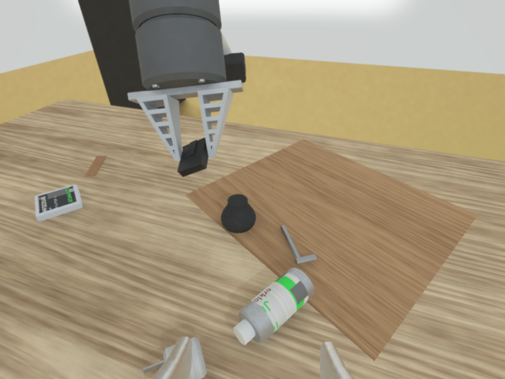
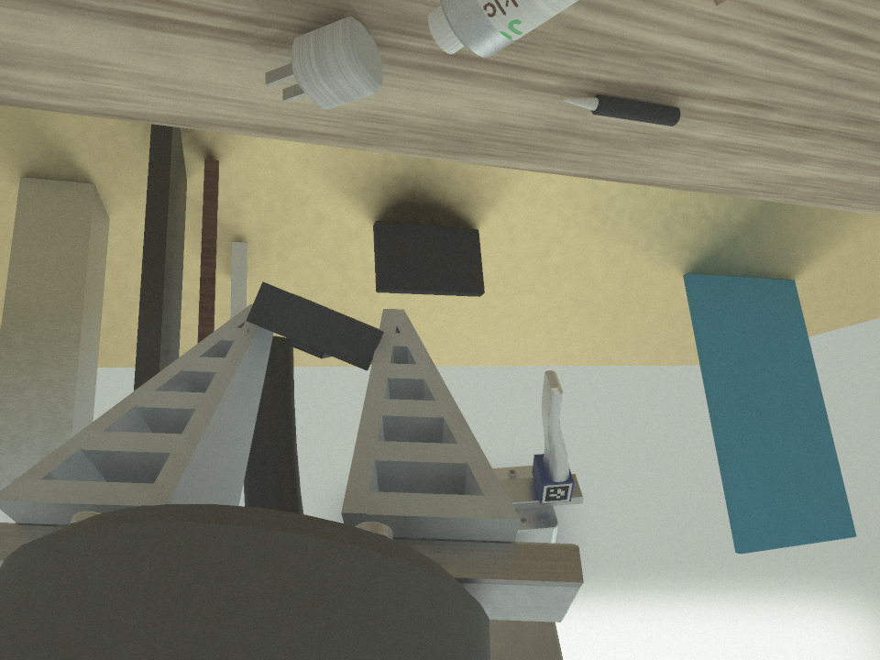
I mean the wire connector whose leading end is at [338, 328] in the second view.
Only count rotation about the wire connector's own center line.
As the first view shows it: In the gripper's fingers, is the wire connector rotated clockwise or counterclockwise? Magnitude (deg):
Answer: 21° counterclockwise
